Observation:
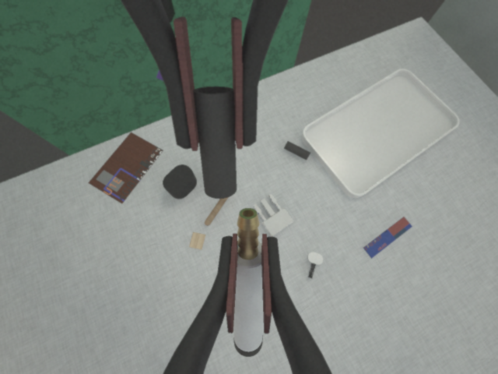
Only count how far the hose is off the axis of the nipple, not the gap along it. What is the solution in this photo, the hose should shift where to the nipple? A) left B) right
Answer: B

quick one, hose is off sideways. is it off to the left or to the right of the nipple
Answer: to the left
